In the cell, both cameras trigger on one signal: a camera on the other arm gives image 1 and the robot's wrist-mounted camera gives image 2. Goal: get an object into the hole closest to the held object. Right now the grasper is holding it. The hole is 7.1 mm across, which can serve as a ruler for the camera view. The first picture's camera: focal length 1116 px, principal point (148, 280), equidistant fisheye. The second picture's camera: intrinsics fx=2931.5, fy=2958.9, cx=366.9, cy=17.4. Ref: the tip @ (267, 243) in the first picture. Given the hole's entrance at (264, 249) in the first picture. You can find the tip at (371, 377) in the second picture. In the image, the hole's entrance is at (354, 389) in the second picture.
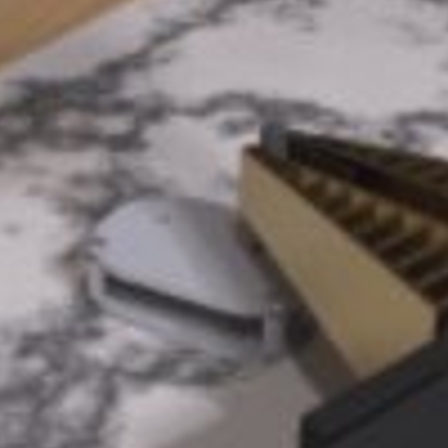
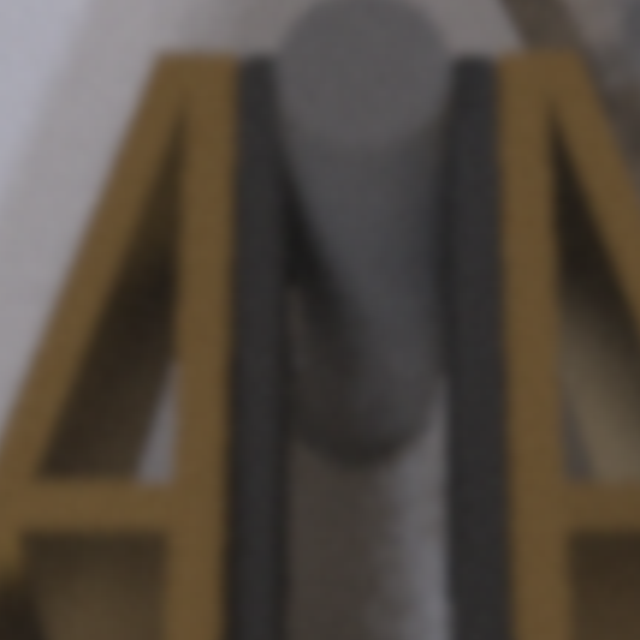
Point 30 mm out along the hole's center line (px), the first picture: (268, 144)
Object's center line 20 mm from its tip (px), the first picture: (271, 175)
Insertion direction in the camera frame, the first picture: [0.02, 0.83, 0.56]
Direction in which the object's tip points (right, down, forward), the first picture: [0.01, 0.81, 0.59]
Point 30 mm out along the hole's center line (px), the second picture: (352, 98)
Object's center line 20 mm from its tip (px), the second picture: (367, 208)
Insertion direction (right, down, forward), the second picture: [0.00, 0.49, 0.87]
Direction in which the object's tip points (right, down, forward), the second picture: [0.01, 0.46, 0.89]
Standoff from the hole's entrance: 2 mm
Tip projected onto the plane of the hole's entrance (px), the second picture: (371, 389)
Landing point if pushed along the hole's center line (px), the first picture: (267, 248)
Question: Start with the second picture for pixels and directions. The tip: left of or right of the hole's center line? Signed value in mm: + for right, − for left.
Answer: 1
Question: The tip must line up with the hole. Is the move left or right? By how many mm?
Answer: 1 mm left
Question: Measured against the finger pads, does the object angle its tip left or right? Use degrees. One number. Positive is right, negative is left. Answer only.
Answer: 1
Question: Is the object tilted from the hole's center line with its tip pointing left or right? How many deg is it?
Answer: 1° right
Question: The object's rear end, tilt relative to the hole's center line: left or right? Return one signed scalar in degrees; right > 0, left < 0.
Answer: -1
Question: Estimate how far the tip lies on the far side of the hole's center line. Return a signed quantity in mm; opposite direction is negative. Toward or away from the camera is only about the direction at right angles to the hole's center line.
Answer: 0
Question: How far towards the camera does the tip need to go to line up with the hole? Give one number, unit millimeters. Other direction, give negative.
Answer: 0
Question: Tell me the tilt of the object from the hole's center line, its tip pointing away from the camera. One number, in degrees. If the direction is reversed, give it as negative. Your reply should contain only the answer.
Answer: 2
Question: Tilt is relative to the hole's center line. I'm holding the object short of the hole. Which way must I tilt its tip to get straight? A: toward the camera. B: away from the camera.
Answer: A
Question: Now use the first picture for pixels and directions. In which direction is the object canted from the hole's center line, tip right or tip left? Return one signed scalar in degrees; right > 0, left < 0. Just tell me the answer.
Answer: -1
